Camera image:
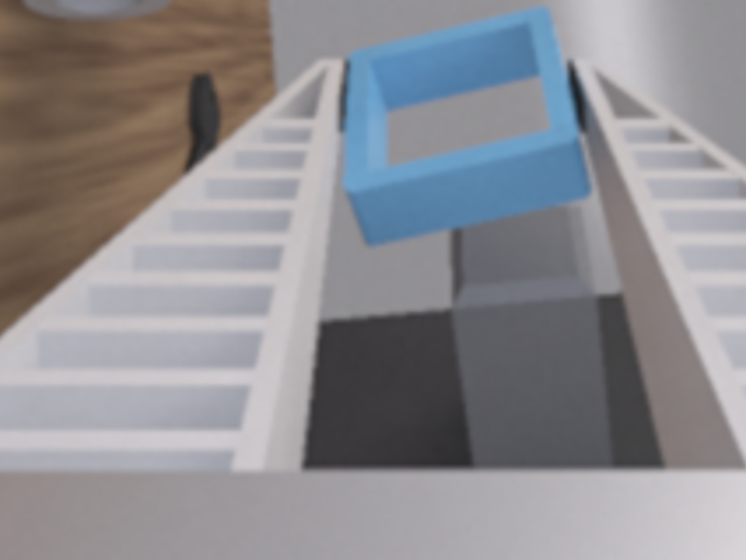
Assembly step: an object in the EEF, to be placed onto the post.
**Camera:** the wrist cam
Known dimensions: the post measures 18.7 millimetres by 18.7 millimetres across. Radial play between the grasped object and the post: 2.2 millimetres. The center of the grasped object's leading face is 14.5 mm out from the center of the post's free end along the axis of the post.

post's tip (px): [517, 244]
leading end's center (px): [470, 146]
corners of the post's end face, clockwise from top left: [461, 215], [567, 205], [579, 275], [463, 286]
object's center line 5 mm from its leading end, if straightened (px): [466, 114]
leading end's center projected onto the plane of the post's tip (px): [482, 237]

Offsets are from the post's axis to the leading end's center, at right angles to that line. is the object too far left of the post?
yes

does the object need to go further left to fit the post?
no

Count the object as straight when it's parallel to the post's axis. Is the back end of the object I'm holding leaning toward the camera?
Yes.

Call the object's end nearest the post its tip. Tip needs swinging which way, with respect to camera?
Toward the camera.

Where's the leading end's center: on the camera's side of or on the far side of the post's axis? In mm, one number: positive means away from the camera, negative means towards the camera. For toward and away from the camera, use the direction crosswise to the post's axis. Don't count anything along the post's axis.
2.2
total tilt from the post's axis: 10.5°
